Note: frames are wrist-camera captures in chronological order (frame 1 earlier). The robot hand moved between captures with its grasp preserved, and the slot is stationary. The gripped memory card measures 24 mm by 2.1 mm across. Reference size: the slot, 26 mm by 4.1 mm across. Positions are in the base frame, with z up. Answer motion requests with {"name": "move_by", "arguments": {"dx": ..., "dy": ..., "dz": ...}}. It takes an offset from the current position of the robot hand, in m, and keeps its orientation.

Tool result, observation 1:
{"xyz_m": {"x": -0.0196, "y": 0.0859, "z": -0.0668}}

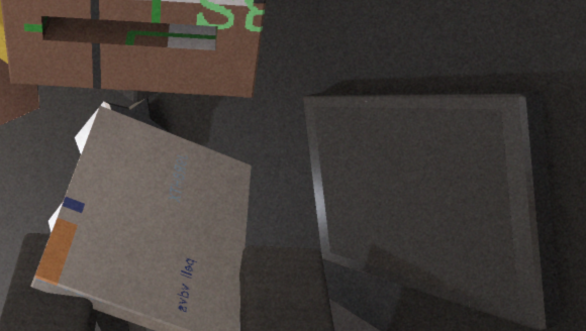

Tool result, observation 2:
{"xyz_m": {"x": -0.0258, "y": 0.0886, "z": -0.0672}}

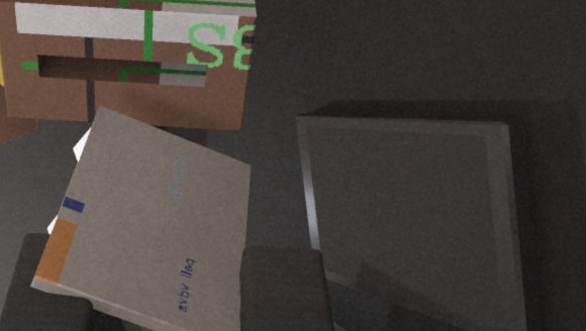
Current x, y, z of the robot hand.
{"x": -0.0258, "y": 0.0886, "z": -0.0672}

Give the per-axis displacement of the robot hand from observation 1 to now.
{"x": -0.0062, "y": 0.0027, "z": -0.0004}
